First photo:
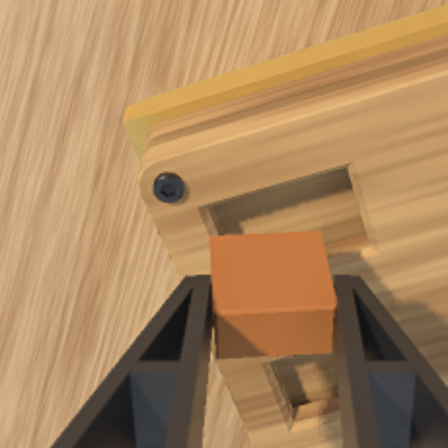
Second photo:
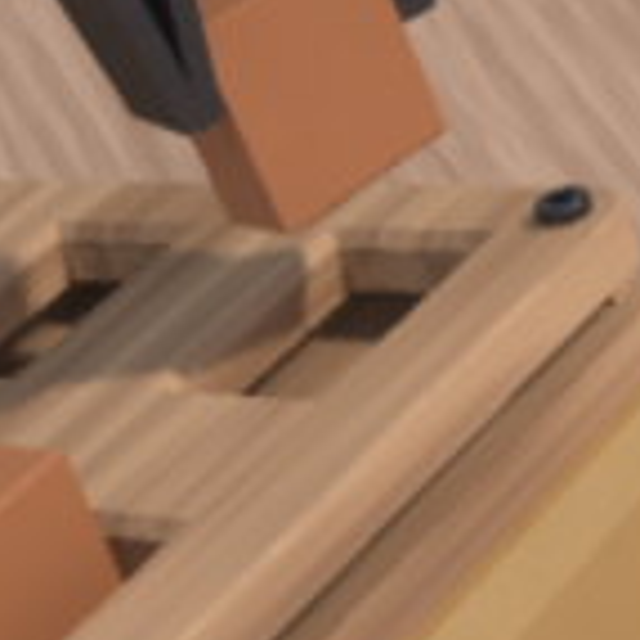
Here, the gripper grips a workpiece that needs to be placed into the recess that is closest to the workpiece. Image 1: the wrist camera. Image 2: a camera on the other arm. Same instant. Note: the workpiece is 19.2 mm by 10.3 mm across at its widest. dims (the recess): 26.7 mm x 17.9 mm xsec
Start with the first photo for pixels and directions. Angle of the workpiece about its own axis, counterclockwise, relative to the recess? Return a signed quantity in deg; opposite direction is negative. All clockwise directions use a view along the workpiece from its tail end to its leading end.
-17.2
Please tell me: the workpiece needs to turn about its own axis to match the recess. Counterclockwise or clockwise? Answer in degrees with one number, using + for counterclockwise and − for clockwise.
17.2
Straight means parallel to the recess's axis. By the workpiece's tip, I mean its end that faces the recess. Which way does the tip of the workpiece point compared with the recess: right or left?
Left
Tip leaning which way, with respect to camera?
Toward the camera.
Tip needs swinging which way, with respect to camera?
Away from the camera.
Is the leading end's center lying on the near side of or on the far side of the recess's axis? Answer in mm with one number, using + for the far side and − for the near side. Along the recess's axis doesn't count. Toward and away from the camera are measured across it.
-2.4
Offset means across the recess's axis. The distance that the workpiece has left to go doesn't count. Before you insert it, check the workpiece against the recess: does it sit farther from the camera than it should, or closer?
Closer
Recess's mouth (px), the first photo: (290, 231)
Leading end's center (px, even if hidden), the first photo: (264, 255)
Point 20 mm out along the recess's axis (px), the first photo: (297, 292)
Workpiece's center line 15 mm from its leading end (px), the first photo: (272, 310)
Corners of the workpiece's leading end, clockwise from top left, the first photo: (212, 236), (317, 231), (315, 273), (214, 278)
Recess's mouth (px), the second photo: (324, 309)
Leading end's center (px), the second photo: (341, 180)
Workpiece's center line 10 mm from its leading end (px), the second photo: (297, 84)
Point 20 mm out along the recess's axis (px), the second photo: (253, 118)
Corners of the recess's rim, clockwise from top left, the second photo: (168, 381), (333, 234), (476, 238), (314, 391)
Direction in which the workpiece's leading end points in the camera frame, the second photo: [0.37, 0.82, 0.43]
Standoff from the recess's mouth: 11.2 mm
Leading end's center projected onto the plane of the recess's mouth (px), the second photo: (379, 285)
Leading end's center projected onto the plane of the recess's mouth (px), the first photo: (262, 223)
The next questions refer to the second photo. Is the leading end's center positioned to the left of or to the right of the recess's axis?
Right
